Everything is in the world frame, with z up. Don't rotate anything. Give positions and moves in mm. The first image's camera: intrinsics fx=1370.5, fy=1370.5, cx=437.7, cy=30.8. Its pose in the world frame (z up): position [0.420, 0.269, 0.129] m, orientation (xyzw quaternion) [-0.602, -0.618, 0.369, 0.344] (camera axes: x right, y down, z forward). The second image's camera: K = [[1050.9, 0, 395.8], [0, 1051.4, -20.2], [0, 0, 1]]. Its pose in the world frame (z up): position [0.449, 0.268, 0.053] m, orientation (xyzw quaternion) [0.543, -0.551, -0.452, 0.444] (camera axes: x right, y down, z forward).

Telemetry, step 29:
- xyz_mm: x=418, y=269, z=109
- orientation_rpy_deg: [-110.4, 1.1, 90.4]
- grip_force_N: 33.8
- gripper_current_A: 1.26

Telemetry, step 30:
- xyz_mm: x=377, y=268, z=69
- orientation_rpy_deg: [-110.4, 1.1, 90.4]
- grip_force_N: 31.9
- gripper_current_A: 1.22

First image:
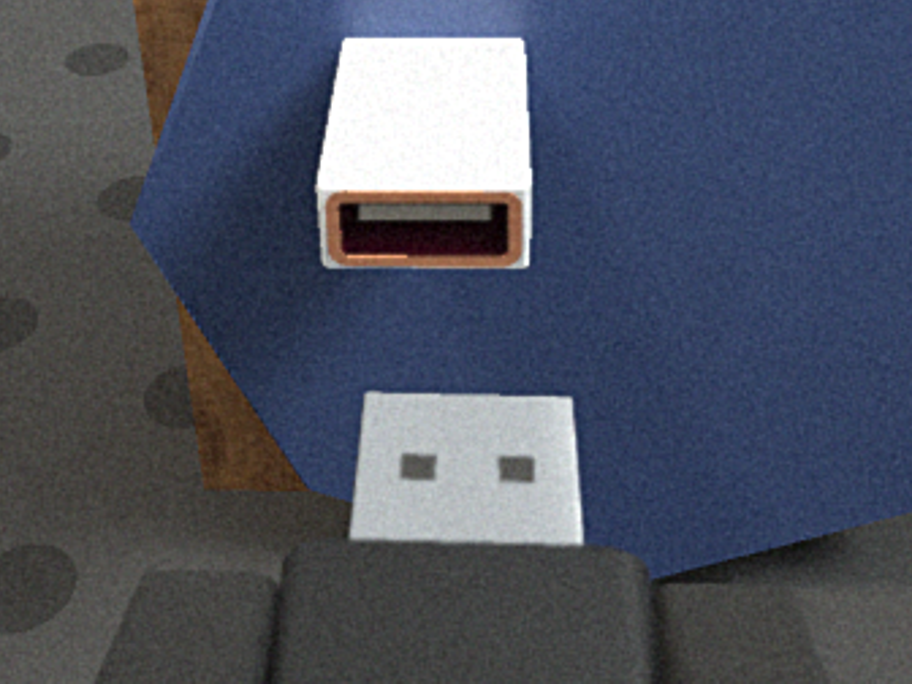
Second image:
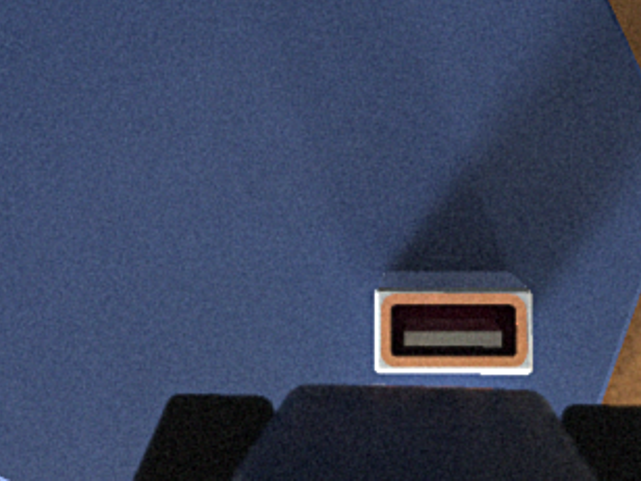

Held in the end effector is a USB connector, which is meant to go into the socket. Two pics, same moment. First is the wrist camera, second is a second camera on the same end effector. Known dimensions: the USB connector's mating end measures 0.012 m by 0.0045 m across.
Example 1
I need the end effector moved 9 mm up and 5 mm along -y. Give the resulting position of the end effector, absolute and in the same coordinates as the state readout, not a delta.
x=377, y=263, z=78
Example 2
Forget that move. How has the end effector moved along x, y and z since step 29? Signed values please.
x=-41, y=-1, z=-40
